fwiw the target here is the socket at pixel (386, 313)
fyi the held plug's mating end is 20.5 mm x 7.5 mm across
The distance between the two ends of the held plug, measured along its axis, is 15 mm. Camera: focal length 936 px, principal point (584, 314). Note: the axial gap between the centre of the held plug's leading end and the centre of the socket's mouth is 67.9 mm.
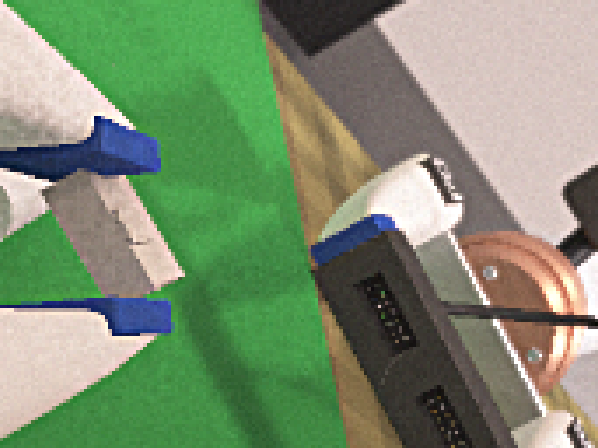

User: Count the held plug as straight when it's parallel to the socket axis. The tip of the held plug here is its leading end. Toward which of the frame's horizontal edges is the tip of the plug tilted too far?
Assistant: Toward the top edge

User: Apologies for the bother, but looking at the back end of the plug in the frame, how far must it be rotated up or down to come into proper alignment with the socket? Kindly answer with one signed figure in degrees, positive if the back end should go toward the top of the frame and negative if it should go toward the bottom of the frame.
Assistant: +5°

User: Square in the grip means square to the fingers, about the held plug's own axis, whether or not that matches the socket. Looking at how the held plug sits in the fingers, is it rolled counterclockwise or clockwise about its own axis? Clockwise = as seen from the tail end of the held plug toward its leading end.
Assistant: counterclockwise

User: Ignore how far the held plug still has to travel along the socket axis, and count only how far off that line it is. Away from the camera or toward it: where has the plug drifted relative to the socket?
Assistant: Away from it

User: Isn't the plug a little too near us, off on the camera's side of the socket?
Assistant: No

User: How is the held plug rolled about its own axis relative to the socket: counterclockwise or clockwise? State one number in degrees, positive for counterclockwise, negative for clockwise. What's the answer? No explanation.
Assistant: 0

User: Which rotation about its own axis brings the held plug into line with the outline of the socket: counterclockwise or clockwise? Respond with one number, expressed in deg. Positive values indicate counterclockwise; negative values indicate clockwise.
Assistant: 0
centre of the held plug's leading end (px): (136, 233)
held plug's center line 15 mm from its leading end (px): (99, 240)
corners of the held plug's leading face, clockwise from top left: (86, 191), (124, 172), (185, 275), (148, 294)
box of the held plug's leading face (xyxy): [86, 172, 185, 294]
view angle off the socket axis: 16°
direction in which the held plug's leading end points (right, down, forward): [-0.07, -0.15, 0.99]
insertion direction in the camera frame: [0.06, -0.08, 1.00]
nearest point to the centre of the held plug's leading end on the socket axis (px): (283, 343)
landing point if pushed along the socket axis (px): (281, 236)
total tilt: 9°
